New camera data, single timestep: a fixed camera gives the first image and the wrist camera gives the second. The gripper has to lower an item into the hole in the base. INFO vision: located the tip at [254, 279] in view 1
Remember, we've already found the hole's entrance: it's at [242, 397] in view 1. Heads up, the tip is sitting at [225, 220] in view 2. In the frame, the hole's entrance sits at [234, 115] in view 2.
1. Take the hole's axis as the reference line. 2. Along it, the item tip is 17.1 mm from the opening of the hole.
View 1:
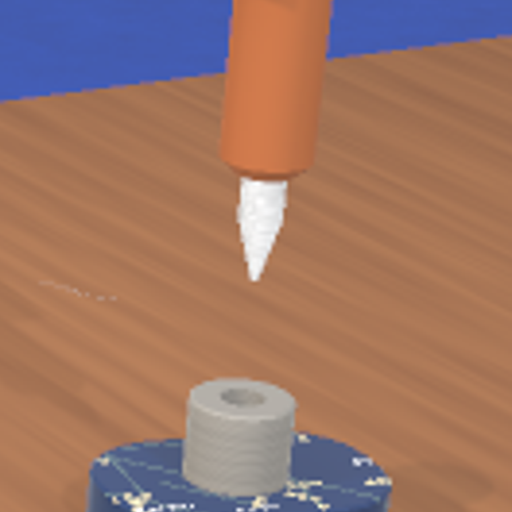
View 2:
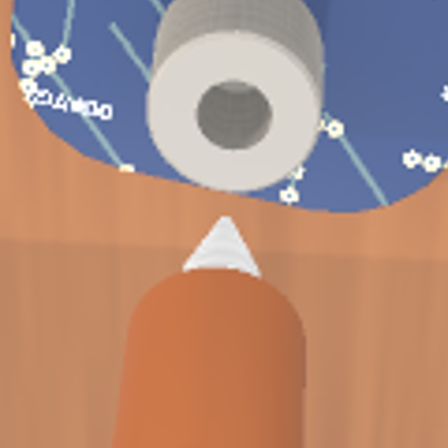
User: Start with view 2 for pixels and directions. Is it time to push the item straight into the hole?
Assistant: Yes. It's lined up and straight, so slide it straight in.
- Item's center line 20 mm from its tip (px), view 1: [268, 137]
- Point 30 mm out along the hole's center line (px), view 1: [263, 188]
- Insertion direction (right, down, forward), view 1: [-0.02, 0.92, 0.40]
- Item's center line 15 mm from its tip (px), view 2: [217, 328]
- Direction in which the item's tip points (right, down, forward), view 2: [0.01, -0.66, 0.76]
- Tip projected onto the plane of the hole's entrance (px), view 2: [233, 115]
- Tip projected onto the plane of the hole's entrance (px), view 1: [242, 397]
